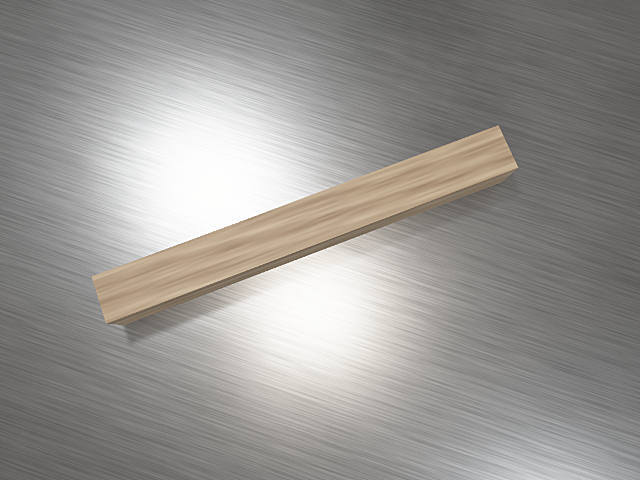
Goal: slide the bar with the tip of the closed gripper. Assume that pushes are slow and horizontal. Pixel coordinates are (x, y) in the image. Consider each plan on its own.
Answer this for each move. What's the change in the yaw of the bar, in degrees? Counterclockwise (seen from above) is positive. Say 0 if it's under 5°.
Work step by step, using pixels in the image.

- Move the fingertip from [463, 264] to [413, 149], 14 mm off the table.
Center of mass: [309, 226]
Looking along the push, its line passes 77 mm right of the center of mass.
Pushing on the right turns it counterclockwise.
Answer: 19

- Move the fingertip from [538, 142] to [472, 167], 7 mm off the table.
Center of mass: [309, 226]
The line of the push goes through the center of mass.
That leaves almost no lever to turn it.
Answer: 0
